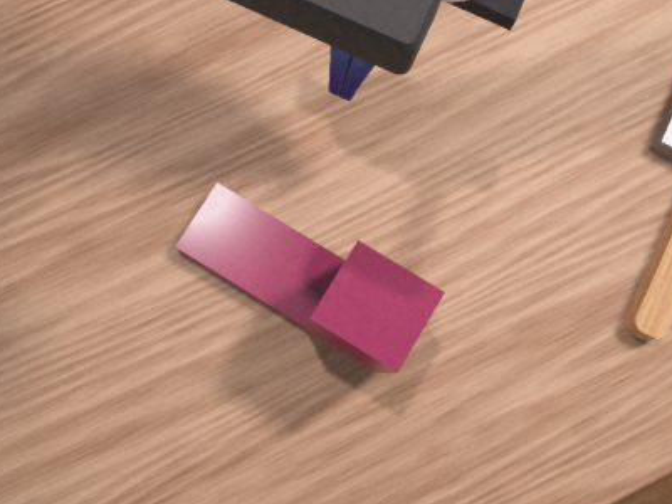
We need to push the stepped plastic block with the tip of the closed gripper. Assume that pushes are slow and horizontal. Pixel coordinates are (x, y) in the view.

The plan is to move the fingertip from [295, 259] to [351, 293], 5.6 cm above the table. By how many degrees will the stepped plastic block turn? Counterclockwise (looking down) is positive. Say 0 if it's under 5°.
0
